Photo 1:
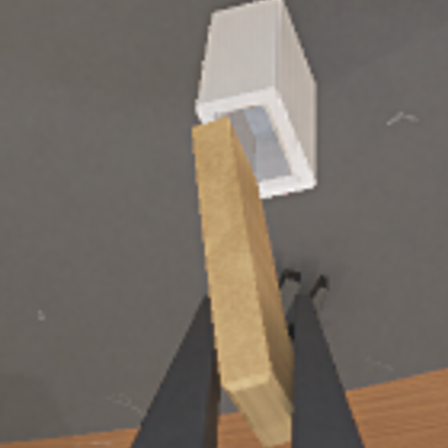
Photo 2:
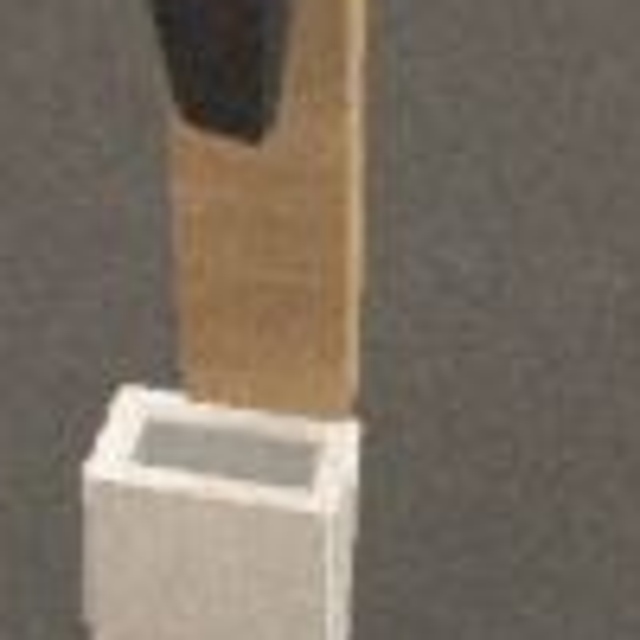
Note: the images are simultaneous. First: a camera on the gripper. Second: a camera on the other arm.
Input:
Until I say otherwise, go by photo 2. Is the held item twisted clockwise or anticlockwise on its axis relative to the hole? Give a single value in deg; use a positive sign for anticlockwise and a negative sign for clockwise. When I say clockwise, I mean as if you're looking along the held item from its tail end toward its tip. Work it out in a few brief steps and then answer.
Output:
Across its tip, its midline runs from [200, 384] to [343, 406]
Matched to the hole, that would run from [200, 384] to [343, 405]
So it's rolled about 0°
So: 0

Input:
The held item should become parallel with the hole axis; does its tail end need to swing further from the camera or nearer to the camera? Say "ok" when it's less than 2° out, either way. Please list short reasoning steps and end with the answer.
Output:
If it were straight, the held item would be seen about 54° from end-on
It's seen about 44° from end-on
Its tail end leans 54 - 44 = 10° nearer to the camera, so its tip points further from the camera
So: Further

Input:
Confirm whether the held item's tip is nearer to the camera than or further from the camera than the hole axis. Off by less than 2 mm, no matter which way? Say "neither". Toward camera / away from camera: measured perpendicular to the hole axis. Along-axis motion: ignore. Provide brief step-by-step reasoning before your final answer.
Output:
Photo 2: tip at [271, 395], hole at [224, 445]
Photo 1: tip at [225, 152], hole at [257, 149]
Let g be the gap along the axis, d the offset away from photo 2's camera, and s the offset to the right in photo 2
s ≈ 4.4 mm
In photo 2 it looks 4.9 mm out along the axis: 0.79 g + 0.61 d - 0.01 s = 4.9
In photo 1 it looks -5.5 mm across the axis (right is positive): -0.83 d - 0.56 s = -5.5
Solving: g = 3.4 mm, d = 3.7 mm
So: Further

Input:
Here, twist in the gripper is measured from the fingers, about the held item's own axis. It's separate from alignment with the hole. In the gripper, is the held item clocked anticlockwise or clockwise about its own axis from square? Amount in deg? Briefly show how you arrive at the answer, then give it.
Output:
Across its tip, its midline runs from [200, 384] to [343, 406]
Square in the fingers, that would run from [207, 370] to [336, 420]
So it's rolled about 16° anticlockwise
So: Anticlockwise, 16°
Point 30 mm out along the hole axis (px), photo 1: [248, 276]
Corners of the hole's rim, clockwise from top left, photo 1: [219, 118], [262, 108], [293, 178], [252, 187]
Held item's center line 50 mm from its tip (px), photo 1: [261, 379]
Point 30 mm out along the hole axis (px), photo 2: [228, 176]
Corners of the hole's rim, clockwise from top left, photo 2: [147, 408], [320, 434], [304, 483], [126, 456]
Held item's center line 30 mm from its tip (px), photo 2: [266, 157]
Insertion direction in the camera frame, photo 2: [0.01, 0.83, 0.56]
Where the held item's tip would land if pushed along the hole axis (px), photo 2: [270, 423]
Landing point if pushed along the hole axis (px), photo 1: [226, 139]
